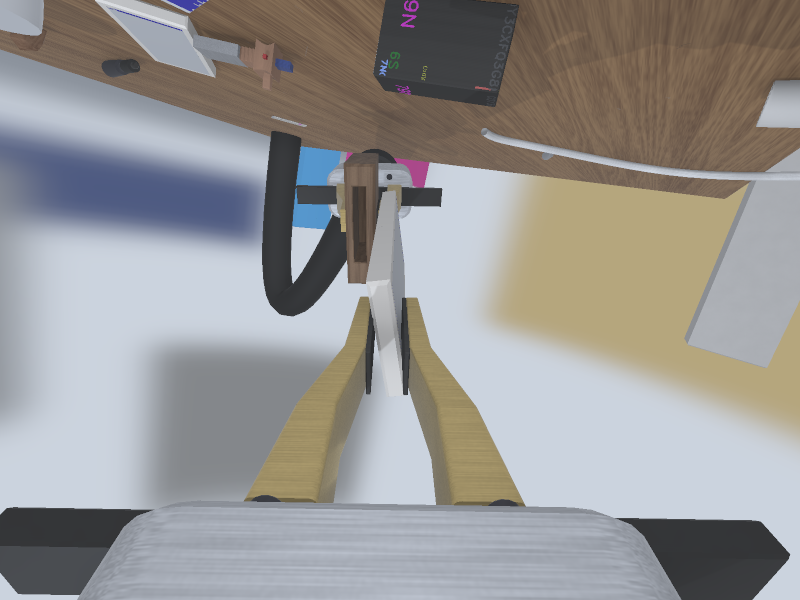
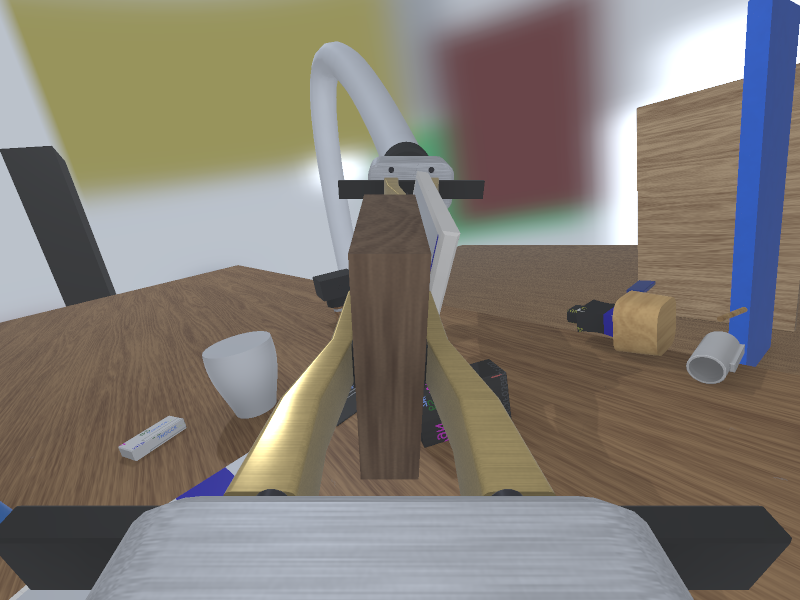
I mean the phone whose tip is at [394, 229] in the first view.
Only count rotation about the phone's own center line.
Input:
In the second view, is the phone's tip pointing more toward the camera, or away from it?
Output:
toward
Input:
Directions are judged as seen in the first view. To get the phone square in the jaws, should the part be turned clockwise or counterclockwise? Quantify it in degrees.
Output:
8° clockwise
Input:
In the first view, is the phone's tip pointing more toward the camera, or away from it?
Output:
away
